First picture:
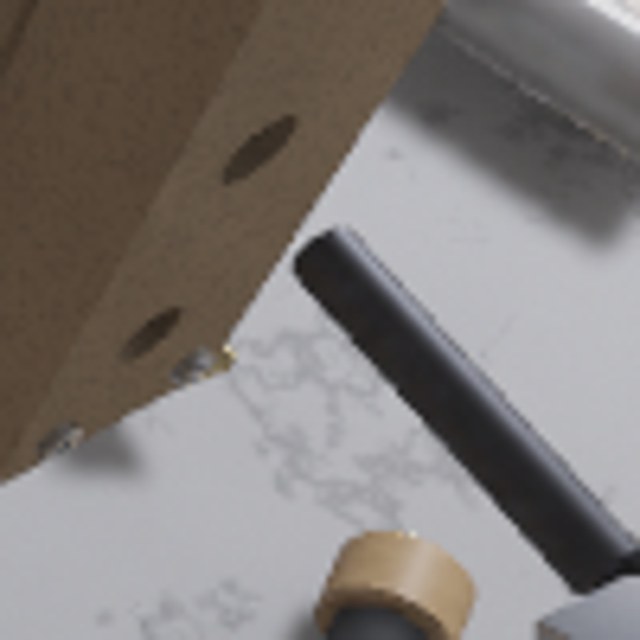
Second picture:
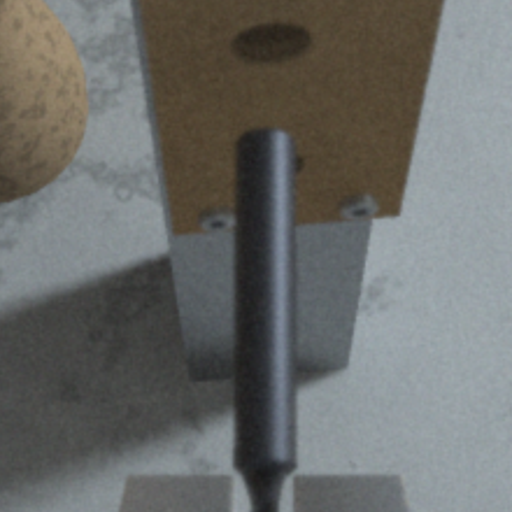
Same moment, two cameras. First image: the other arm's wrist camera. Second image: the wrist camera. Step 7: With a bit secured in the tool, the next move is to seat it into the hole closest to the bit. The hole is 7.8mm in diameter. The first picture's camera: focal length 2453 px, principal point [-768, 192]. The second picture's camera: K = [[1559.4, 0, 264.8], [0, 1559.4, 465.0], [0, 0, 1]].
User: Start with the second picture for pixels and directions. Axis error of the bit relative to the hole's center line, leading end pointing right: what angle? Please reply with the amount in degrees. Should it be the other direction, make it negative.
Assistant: 5

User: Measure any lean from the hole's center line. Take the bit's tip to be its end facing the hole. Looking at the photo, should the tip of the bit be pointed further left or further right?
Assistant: It should be pointed further left.

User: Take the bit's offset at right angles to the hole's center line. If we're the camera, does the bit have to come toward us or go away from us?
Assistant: toward us

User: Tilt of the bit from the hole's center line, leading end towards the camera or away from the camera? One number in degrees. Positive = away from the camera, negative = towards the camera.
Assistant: 0
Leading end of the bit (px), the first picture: [316, 246]
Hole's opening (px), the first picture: [260, 149]
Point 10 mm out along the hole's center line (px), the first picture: [350, 235]
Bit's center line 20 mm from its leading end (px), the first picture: [491, 440]
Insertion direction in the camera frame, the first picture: [-0.50, -0.70, 0.51]
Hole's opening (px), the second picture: [271, 44]
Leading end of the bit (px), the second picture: [265, 138]
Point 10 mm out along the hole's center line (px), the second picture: [281, 139]
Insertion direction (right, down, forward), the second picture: [-0.09, -0.97, 0.24]
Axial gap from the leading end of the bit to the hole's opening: 9 mm
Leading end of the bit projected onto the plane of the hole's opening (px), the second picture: [256, 55]
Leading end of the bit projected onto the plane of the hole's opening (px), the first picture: [238, 170]
